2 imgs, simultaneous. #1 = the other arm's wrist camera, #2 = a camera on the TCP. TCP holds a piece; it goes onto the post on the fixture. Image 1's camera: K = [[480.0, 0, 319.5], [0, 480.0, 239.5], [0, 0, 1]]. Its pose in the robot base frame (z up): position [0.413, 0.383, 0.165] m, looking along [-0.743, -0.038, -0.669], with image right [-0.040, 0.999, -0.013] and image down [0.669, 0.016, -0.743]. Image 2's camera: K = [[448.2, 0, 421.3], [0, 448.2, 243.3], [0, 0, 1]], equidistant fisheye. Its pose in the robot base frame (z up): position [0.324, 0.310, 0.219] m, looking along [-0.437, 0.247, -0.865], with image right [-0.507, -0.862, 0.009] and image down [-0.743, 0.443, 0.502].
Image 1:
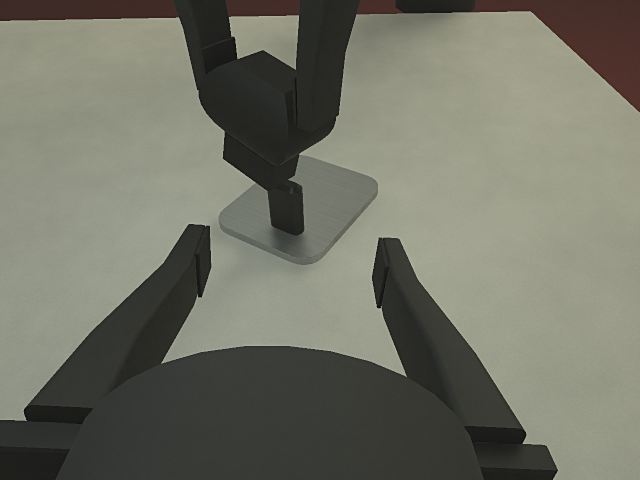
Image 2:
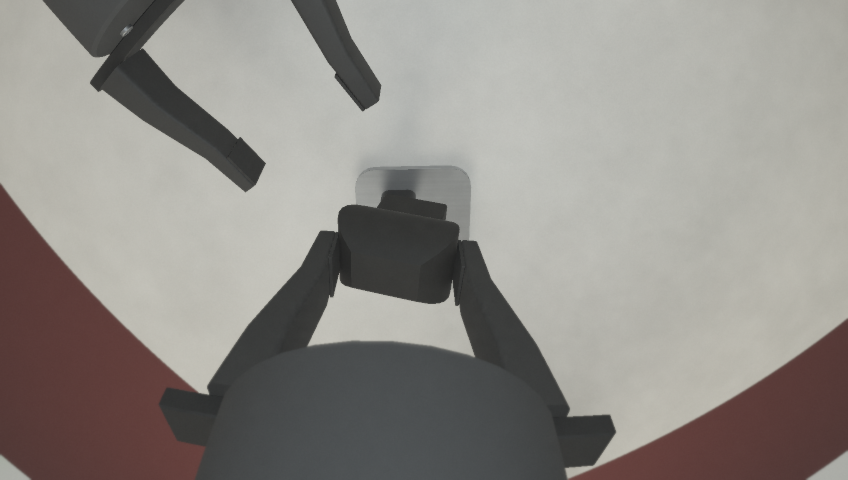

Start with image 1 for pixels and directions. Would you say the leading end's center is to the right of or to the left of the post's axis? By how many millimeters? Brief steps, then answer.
Leading end at (259, 166), post at (284, 181)
Gap along the axis ≈ 7.4 mm
Pushed straight on, it lands at (260, 182)
Its miss has a component of 23.2 px left
Scale that way ≈ 2.51 px/mm
Offset = 23.2 / 2.51 = 9.2 mm
Answer: 9.2 mm left
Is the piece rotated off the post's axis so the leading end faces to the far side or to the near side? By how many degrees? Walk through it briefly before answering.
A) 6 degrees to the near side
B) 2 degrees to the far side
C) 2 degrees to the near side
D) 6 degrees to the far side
If it were straight, the piece would be seen about 57° from end-on
It's seen about 51° from end-on
Its back end leans 57 - 51 = 6° to the near side, so its leading end points to the far side
Answer: D
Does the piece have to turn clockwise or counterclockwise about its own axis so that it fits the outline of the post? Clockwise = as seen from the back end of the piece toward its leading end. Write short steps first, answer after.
Across its leading end, its midline runs from (236, 150) to (282, 183)
Matched to the post, that would run from (234, 151) to (284, 182)
So it's rolled about 6° clockwise
Answer: counterclockwise
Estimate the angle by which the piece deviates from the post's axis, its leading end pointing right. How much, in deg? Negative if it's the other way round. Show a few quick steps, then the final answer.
Leading end at (259, 166)
30 mm back along its center line: (268, 99)
If it were straight, that would be at (250, 93)
The difference has a component of 17.8 px right
At about 2.9 px/mm, that's 17.8 / 2.9 = 6.1 mm
Its back end leans asin(6.1 / 30) = 12° that way, so its leading end points left
Answer: -12
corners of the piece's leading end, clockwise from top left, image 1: (221, 158), (250, 143), (296, 175), (268, 192)
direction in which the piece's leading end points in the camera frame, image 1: [-0.20, 0.66, 0.72]
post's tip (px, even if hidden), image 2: (396, 220)
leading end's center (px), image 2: (414, 216)
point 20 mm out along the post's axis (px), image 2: (394, 244)
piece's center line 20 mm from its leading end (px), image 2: (401, 243)
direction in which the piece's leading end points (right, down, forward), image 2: [0.22, -0.53, 0.82]
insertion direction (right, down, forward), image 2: [-0.01, -0.50, 0.87]
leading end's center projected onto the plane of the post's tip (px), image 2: (414, 208)
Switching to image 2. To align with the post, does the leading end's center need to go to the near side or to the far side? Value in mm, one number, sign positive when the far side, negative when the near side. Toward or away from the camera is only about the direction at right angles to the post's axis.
5.9
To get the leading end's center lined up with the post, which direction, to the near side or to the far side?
far side
